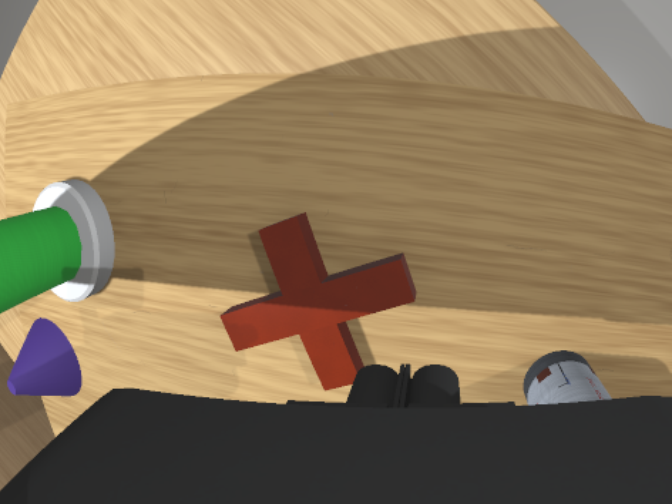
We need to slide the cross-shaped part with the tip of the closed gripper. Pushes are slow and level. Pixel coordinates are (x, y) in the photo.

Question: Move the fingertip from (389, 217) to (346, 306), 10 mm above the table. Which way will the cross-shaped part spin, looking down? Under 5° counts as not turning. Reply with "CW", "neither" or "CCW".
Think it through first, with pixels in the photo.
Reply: In the photo, it goes mostly down.
The center of mass is at (313, 304).
The push's line passes right of the center of mass.
Pushing down, right of the center of mass, turns it clockwise.
Answer: CW
